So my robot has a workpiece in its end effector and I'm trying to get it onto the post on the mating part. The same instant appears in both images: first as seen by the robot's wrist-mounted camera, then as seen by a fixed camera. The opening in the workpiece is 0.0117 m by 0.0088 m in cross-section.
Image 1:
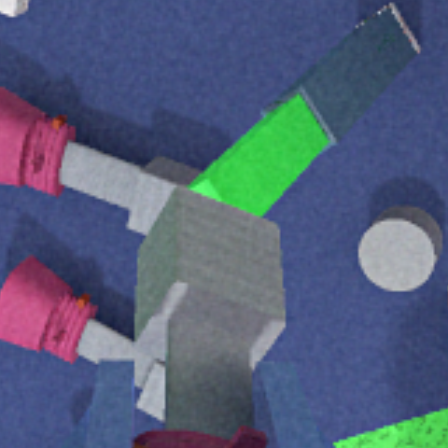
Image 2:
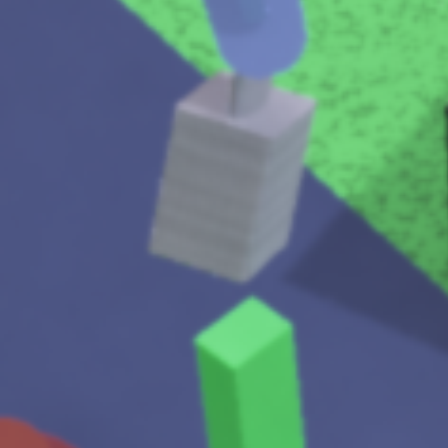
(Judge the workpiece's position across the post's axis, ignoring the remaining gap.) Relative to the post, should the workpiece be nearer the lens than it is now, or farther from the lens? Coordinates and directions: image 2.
Nearer

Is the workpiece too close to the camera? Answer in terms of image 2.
No.

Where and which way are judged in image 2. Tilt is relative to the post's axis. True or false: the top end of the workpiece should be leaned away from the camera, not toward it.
False

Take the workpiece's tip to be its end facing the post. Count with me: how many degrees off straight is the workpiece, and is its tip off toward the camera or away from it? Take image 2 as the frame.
21 degrees, toward the camera.

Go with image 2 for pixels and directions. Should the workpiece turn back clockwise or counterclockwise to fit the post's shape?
clockwise

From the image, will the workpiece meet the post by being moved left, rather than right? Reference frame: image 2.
No

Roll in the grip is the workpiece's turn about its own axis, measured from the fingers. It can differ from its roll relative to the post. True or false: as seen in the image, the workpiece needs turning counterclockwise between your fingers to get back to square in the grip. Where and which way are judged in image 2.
True

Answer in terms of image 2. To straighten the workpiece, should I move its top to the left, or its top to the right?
Top to the left

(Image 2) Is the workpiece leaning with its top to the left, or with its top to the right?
Top to the right
